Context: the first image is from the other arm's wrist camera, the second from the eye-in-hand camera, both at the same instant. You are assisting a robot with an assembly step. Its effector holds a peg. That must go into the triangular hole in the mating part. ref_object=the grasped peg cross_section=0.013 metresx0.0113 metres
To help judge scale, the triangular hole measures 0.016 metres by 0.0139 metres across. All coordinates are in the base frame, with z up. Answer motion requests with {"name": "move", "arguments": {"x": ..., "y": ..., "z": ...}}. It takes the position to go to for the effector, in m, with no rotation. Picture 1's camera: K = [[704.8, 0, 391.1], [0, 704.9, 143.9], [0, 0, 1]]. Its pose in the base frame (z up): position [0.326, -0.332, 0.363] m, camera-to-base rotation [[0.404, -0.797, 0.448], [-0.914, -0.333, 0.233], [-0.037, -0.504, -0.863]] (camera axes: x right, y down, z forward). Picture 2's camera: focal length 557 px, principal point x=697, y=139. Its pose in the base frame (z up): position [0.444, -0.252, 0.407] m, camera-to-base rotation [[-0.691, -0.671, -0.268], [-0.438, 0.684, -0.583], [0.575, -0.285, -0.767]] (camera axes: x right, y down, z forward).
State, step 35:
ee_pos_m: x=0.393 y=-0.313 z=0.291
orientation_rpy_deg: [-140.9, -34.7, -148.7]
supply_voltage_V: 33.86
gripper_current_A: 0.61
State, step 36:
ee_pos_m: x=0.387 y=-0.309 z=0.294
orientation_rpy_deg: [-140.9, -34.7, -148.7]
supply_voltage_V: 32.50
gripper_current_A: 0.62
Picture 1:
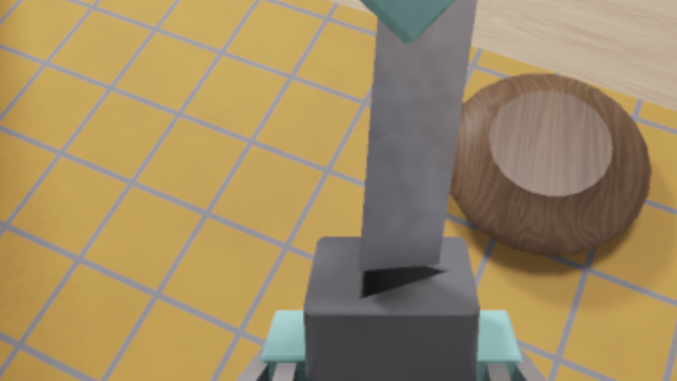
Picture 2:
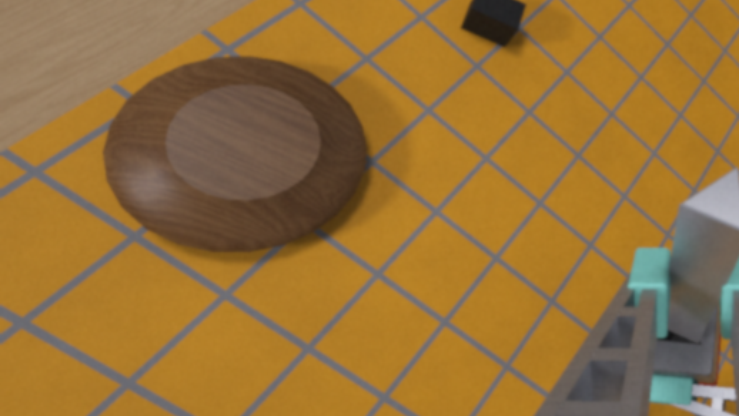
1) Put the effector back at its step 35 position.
{"name": "move", "arguments": {"x": 0.393, "y": -0.313, "z": 0.291}}
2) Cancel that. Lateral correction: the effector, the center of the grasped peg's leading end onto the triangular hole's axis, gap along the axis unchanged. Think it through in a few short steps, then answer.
Now at x=0.387 y=-0.309 z=0.294
Move by x=0.001 y=0.001 z=-0.001
x: 0.387 + 0.001 = 0.388
y: -0.309 + 0.001 = -0.308
z: 0.294 - 0.001 = 0.293
Final answer: {"name": "move", "arguments": {"x": 0.388, "y": -0.308, "z": 0.293}}
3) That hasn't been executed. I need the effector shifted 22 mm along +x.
{"name": "move", "arguments": {"x": 0.409, "y": -0.309, "z": 0.294}}
